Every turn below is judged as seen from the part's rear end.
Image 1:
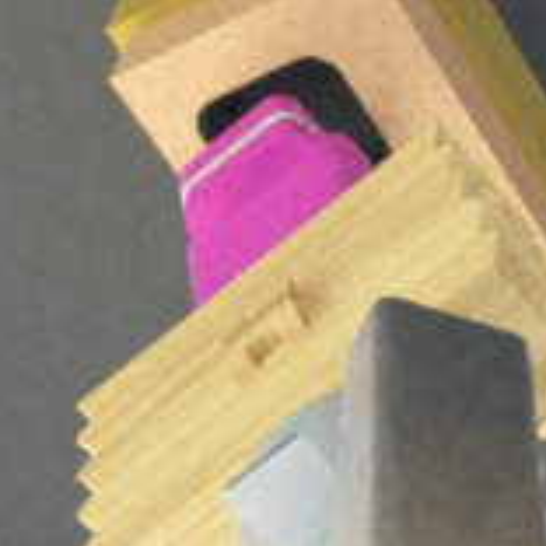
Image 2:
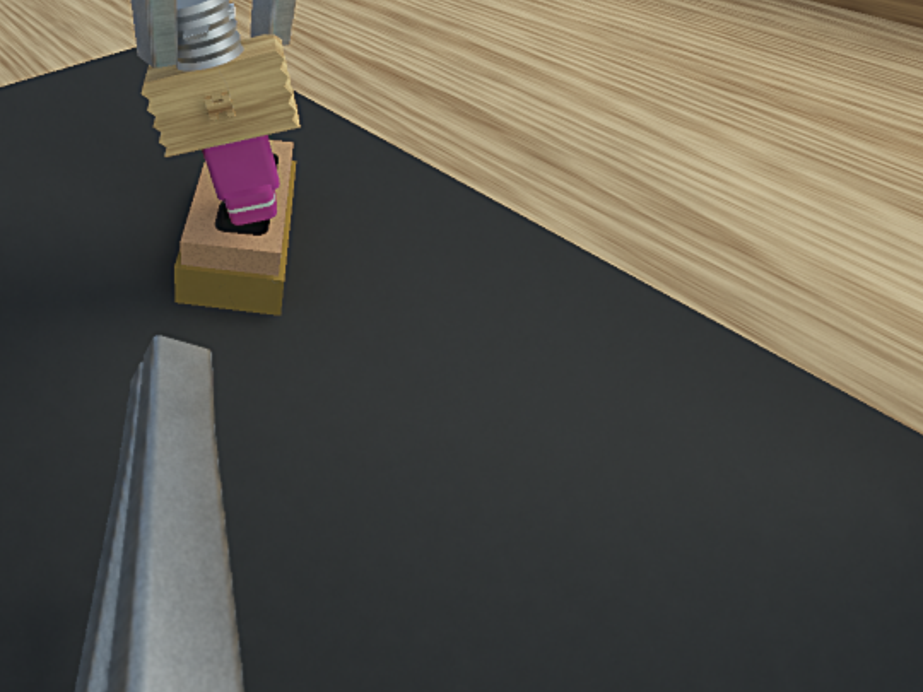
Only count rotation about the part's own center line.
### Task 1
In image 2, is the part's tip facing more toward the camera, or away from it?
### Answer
Away
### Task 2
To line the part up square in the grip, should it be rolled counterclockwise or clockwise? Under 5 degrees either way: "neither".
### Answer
Counterclockwise
